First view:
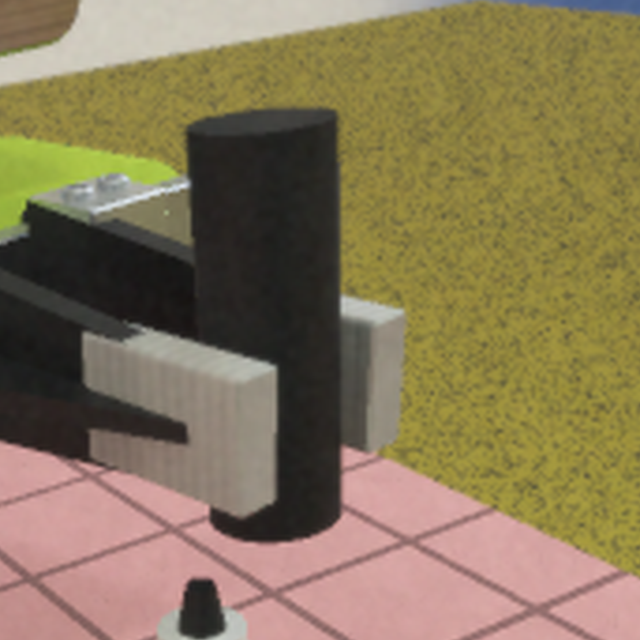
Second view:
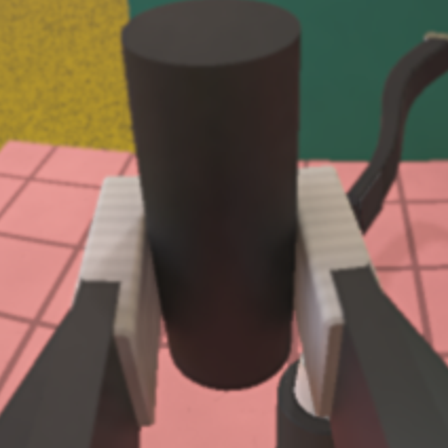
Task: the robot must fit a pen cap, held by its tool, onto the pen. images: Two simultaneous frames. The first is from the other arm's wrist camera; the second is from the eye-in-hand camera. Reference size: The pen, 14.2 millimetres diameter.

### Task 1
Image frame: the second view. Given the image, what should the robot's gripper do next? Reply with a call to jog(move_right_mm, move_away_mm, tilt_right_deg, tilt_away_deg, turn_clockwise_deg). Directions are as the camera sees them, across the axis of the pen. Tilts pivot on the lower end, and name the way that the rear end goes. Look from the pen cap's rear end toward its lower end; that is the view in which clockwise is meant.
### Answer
jog(17.8, 5.2, 0, 3, 0)
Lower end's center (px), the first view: (275, 516)
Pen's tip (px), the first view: (200, 584)
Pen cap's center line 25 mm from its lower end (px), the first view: (269, 347)
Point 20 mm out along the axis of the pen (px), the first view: (196, 450)
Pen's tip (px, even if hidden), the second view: (340, 332)
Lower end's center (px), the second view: (230, 343)
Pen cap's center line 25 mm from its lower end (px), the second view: (222, 230)
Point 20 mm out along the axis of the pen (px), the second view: (350, 244)
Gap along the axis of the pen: 3 mm
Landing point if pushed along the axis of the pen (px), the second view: (230, 353)
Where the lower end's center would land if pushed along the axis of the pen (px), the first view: (275, 533)
